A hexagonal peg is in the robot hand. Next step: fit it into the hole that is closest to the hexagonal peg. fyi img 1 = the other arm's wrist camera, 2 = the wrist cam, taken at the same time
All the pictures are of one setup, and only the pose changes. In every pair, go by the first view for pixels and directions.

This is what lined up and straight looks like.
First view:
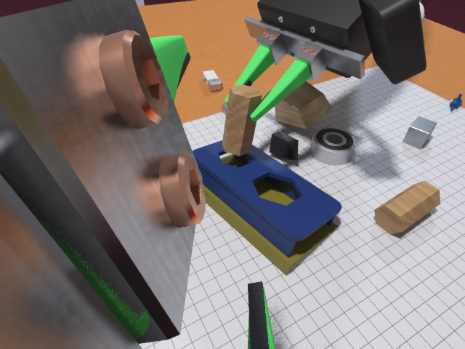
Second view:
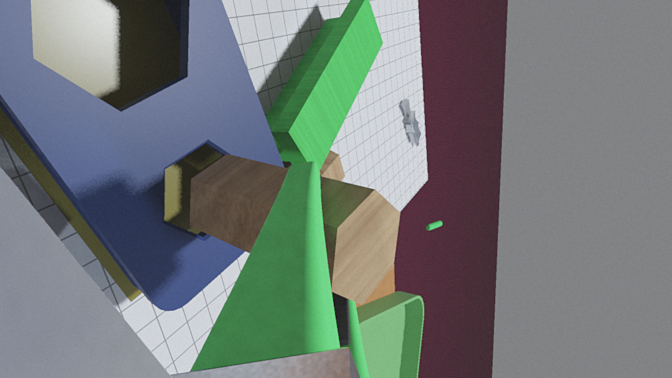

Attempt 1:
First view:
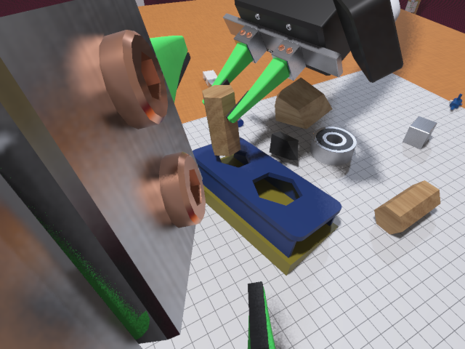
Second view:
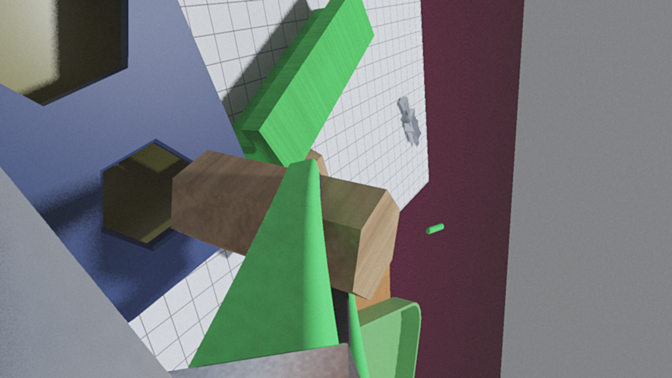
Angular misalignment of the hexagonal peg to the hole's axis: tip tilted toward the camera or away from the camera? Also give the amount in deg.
3 deg away
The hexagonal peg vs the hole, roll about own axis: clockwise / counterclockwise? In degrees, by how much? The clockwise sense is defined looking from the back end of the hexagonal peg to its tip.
0 deg
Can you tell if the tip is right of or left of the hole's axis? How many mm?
9.1 mm left
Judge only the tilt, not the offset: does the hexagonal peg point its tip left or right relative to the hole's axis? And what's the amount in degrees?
14 deg right
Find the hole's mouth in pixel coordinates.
(234, 157)

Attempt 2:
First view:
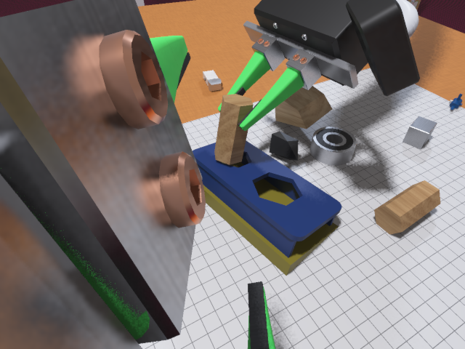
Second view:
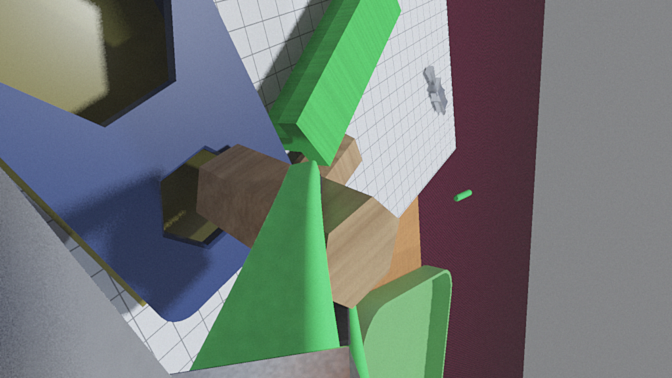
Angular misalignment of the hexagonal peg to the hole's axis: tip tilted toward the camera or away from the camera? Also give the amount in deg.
3 deg toward
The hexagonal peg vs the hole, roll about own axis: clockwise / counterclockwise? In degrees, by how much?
6 deg clockwise
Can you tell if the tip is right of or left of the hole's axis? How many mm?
6.3 mm left
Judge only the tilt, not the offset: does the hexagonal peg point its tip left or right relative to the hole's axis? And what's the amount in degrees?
1 deg left
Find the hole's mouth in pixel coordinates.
(234, 157)

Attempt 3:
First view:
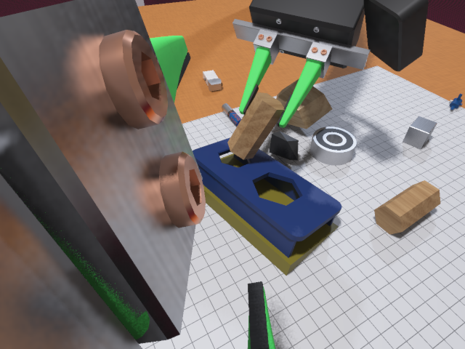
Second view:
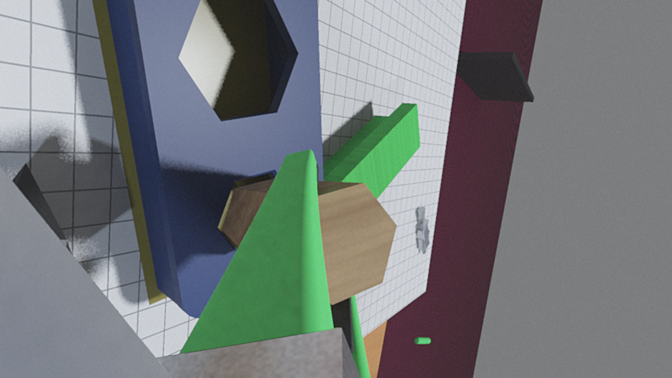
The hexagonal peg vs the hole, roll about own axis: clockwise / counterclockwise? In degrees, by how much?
1 deg counterclockwise
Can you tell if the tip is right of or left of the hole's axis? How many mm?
4.1 mm right
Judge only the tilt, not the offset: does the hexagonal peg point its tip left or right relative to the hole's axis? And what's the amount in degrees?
20 deg left
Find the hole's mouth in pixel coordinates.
(234, 157)

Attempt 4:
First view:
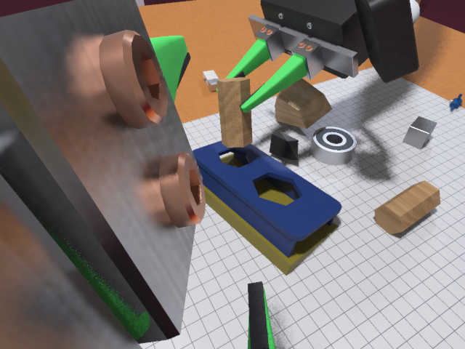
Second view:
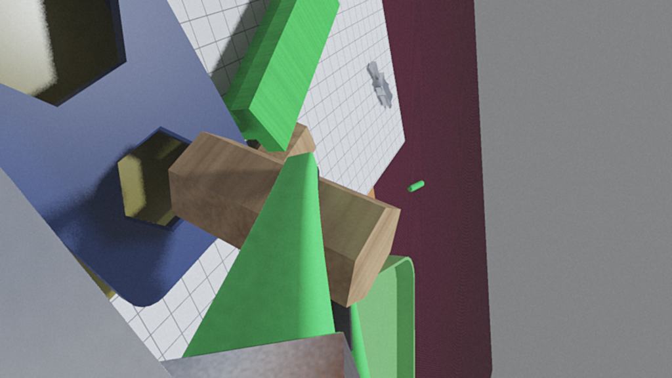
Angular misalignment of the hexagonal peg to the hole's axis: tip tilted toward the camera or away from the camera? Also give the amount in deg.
12 deg toward
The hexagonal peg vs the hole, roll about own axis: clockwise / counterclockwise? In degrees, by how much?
10 deg counterclockwise
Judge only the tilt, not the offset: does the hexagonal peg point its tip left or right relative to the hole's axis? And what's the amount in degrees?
13 deg right
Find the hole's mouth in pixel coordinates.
(234, 157)
